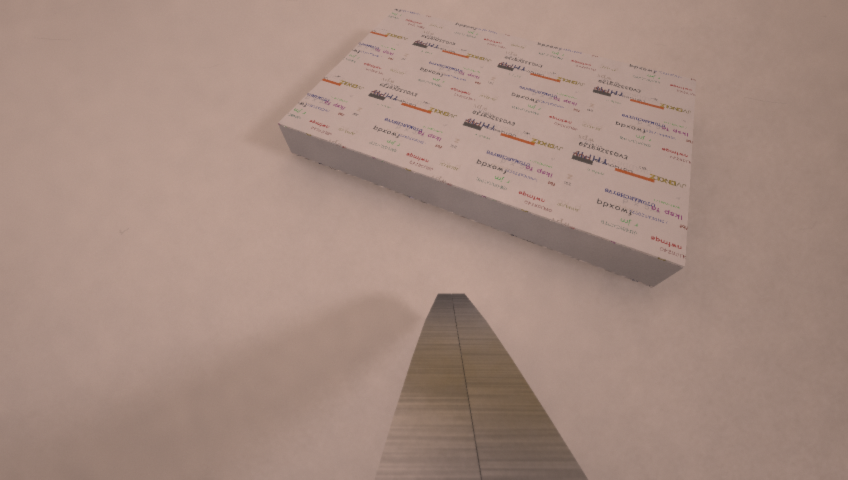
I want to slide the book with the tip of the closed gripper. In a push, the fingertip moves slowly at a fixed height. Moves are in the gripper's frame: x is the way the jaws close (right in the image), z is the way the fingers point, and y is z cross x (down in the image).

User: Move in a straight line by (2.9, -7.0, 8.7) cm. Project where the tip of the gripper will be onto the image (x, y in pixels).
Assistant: (496, 108)

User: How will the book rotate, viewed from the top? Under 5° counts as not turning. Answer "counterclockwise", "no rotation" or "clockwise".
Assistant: no rotation
